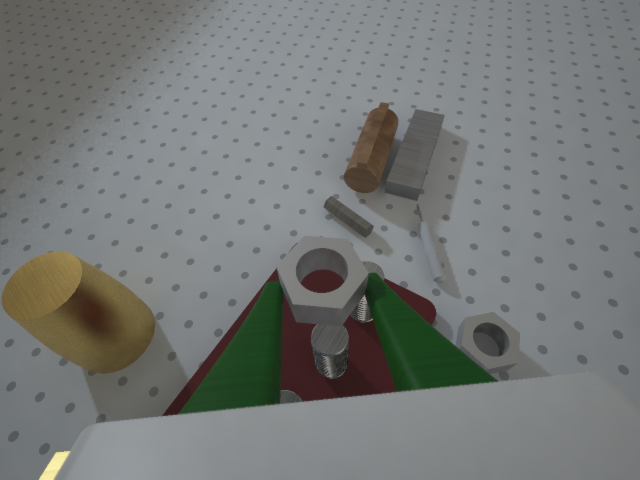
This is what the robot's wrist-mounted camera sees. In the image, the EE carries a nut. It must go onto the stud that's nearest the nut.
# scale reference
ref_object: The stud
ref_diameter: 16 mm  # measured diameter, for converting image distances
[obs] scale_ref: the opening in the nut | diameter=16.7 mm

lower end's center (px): (322, 290)
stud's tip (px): (329, 336)
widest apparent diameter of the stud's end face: 35 px
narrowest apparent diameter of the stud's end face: 34 px
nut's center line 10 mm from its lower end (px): (322, 275)
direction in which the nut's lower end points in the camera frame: [0.03, 0.59, 0.81]
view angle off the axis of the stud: 19 degrees
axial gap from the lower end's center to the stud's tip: 31 mm
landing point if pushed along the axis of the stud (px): (325, 323)
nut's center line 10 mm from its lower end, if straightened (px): (321, 276)
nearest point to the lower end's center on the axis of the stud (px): (327, 305)
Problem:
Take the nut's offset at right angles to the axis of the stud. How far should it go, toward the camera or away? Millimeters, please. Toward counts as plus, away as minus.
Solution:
+6 mm
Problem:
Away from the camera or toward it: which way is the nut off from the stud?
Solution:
away
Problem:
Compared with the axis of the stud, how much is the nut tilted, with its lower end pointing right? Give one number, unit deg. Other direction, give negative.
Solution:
-1
